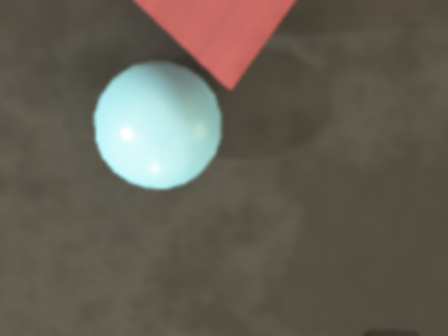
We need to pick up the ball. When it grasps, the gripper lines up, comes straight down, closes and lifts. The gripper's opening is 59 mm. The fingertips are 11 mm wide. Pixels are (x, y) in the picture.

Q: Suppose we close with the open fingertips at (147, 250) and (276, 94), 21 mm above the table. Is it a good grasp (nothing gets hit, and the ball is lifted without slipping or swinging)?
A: No.
